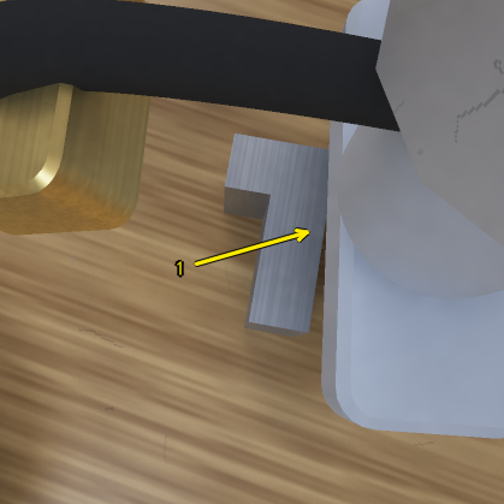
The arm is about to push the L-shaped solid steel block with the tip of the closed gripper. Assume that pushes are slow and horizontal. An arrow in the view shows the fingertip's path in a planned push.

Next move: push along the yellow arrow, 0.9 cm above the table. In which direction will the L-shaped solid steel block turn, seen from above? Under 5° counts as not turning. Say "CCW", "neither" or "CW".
CCW
